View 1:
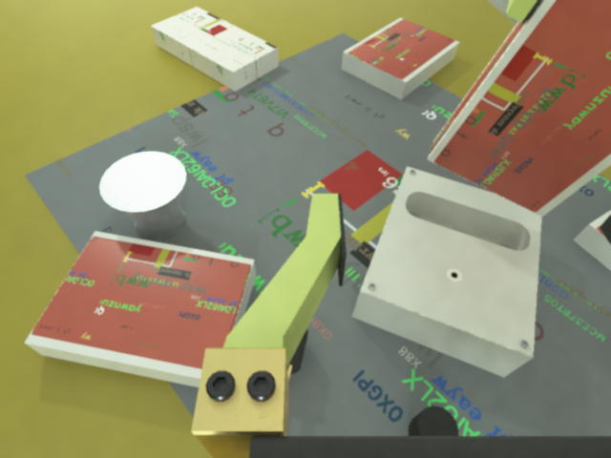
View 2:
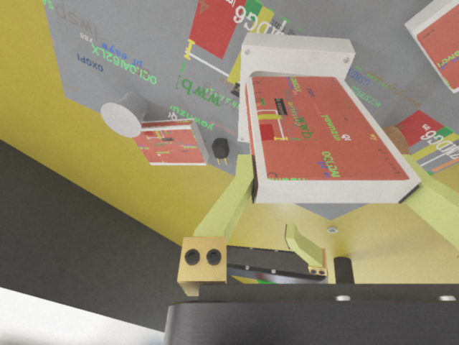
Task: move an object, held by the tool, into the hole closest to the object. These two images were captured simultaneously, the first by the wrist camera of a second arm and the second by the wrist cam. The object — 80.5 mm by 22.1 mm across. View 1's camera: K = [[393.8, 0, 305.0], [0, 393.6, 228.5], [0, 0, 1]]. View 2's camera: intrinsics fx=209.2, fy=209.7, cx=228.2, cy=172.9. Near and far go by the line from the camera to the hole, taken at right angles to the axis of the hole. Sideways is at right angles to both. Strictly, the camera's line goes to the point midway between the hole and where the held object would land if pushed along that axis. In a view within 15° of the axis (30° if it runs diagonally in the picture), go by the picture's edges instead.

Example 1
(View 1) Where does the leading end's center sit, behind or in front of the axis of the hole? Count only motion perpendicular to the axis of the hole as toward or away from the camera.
Behind
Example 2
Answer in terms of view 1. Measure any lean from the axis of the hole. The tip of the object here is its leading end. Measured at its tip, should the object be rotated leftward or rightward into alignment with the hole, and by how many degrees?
Rightward, 12°
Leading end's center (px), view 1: [485, 177]
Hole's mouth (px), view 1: [466, 219]
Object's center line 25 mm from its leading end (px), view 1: [511, 150]
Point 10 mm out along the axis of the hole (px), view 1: [471, 210]
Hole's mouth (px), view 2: [289, 86]
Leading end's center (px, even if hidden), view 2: [290, 88]
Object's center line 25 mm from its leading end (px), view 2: [296, 104]
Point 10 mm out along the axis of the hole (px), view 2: [288, 91]
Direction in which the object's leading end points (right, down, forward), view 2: [0.00, -0.76, 0.65]
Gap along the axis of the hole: 29.0 mm
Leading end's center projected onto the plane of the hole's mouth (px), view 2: [291, 73]
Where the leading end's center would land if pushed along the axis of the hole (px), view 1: [468, 206]
